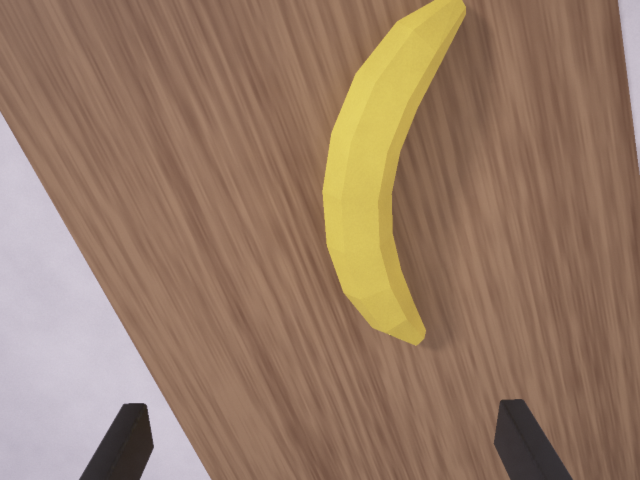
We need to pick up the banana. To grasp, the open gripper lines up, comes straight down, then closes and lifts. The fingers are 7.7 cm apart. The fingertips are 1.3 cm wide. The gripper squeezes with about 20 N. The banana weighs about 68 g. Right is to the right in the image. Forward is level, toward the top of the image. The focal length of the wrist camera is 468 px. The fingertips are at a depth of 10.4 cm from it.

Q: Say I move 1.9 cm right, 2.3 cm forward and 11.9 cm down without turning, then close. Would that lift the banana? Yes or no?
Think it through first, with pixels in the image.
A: Open fingertips: (277, 194) and (450, 192)
Their height above the table: 0.5 cm
Way in: clear.
The fingers overlap it by 2.0 cm from their tips.
Width at the pads: 2.9 cm
Once gripped, the pads press on it head-on.
Weight: about 68 g
Center of mass: (376, 192), 0.9 cm horizontally from the middle of where it's gripped
The pads can hold that.
Answer: Yes
